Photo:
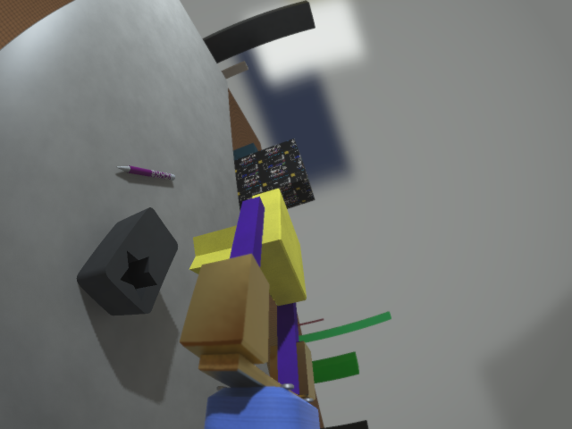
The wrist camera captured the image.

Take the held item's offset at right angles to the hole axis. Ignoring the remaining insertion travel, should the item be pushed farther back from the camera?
No.
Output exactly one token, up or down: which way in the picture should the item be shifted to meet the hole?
up
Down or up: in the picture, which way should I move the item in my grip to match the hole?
up
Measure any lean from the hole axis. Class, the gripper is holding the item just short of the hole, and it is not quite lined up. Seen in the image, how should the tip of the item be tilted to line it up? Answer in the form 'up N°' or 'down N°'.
down 2°
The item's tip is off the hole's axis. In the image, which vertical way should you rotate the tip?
Down
